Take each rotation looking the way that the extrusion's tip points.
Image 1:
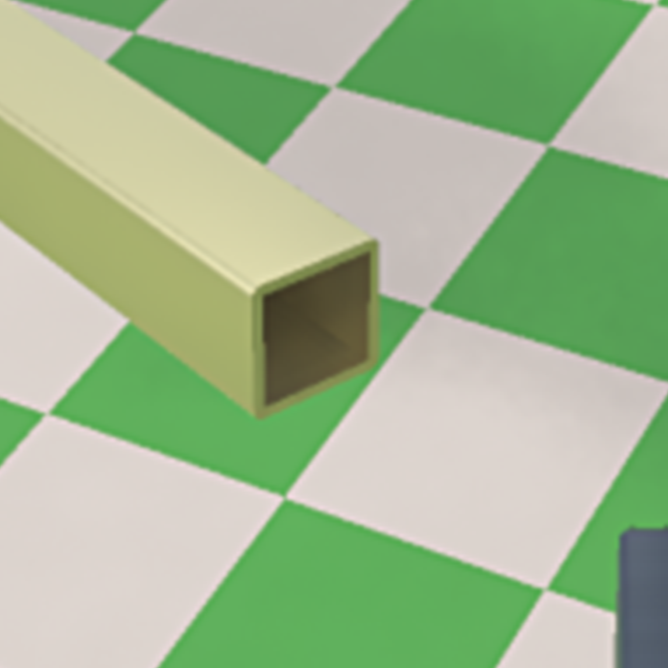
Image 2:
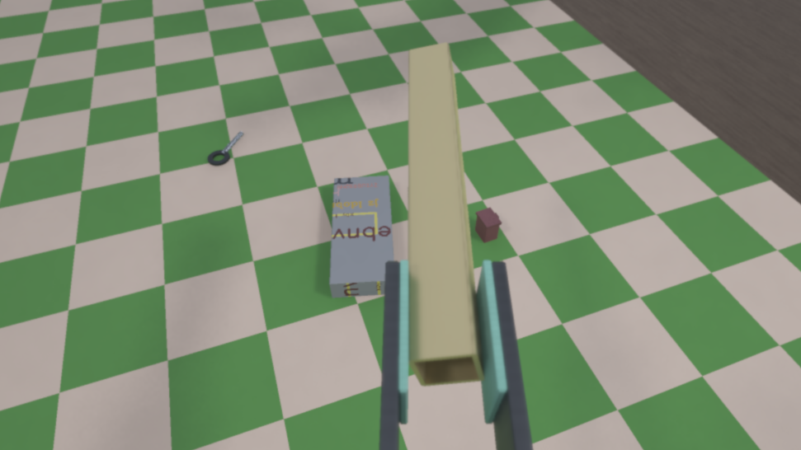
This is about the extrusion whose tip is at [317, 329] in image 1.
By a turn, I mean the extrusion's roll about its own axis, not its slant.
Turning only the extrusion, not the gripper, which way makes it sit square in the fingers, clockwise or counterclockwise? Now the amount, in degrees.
Clockwise, 13 degrees
